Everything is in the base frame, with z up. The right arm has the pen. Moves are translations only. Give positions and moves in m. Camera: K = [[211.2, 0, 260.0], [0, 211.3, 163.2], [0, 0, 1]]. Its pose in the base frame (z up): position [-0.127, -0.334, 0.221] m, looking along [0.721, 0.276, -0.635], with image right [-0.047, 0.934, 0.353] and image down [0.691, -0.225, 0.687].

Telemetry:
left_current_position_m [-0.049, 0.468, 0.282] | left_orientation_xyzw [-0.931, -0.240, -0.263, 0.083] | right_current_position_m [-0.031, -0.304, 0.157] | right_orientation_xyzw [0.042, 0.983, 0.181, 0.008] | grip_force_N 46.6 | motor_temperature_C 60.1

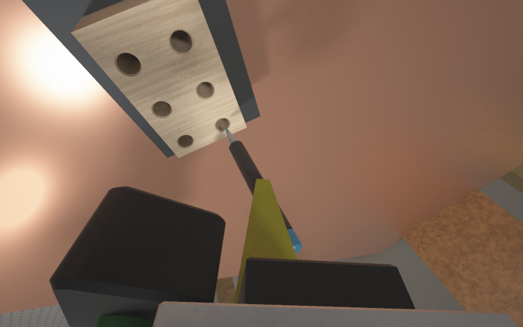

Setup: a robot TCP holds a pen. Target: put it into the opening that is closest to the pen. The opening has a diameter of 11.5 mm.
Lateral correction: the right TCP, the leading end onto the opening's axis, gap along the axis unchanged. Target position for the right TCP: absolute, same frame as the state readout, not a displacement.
[-0.028, -0.304, 0.157]
